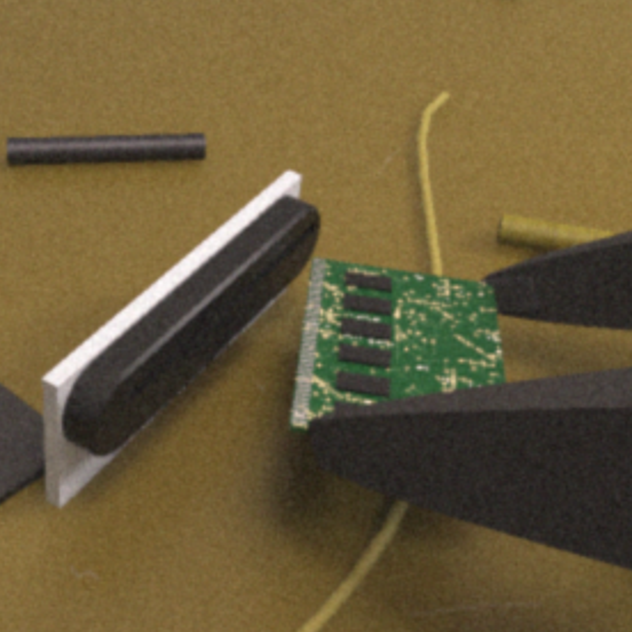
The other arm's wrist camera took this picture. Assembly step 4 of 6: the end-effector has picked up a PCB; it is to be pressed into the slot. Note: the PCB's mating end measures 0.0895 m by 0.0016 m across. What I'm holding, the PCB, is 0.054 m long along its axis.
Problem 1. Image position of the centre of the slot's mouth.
[230, 305]

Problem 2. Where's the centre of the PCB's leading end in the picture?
[301, 333]

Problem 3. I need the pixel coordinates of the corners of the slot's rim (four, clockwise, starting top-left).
[129, 393], [314, 221], [313, 232], [129, 404]

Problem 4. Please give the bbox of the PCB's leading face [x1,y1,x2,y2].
[289, 260, 311, 425]

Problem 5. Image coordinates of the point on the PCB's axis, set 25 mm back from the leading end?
[395, 347]

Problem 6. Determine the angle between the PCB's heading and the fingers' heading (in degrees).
34.8°

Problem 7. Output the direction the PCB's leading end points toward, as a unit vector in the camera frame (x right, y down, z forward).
[-0.99, -0.15, 0.02]

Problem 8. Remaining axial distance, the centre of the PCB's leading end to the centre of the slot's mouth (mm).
21.7 mm

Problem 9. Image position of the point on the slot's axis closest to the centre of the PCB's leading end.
[298, 337]

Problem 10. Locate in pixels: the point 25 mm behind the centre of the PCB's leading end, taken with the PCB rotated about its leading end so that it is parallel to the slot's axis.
[384, 372]

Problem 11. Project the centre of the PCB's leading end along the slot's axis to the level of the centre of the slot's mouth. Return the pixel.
[233, 301]

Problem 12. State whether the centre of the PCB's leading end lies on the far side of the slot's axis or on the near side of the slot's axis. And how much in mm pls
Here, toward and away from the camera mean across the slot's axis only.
far side, 1.2 mm

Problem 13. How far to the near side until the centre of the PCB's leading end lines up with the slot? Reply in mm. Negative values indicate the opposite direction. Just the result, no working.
1.2

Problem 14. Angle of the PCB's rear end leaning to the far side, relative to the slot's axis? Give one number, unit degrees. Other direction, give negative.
19.2

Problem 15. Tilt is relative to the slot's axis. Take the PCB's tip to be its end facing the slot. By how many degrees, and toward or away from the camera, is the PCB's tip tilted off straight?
19.2 degrees, toward the camera.

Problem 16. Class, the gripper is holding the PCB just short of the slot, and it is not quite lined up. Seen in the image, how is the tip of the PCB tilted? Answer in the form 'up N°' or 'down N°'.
down 16.7°

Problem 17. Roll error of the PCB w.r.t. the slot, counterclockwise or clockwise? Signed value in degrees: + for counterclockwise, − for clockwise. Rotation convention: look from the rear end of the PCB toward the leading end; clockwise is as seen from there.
-10.6
